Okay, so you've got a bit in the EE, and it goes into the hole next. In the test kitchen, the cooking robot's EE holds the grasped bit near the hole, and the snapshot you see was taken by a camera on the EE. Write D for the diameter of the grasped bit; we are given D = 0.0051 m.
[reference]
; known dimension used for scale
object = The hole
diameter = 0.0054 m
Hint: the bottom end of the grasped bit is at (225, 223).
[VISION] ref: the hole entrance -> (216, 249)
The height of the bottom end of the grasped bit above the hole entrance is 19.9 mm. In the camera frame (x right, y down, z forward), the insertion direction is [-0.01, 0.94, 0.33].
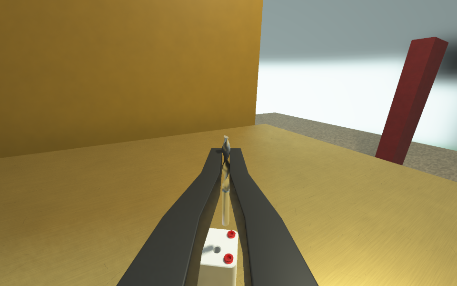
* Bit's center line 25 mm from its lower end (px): (225, 195)
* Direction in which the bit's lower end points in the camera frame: [-0.01, 0.92, 0.38]
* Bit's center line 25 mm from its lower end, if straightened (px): (225, 194)
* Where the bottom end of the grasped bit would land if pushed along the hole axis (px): (225, 244)
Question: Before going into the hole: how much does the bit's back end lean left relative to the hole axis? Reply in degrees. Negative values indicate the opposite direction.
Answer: 0
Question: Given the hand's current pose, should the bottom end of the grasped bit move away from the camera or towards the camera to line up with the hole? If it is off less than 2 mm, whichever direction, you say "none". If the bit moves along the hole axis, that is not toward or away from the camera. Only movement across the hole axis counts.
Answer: Towards
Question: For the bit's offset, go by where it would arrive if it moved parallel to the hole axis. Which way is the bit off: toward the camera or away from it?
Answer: Away from the camera, 4.0 mm.
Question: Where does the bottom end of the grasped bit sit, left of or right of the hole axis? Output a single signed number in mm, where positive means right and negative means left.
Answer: +6.3
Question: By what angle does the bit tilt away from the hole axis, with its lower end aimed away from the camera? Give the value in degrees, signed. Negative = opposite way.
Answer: +3
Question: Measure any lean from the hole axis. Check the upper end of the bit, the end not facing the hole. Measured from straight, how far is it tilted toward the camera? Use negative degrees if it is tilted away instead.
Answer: 3°
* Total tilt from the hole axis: 3 deg
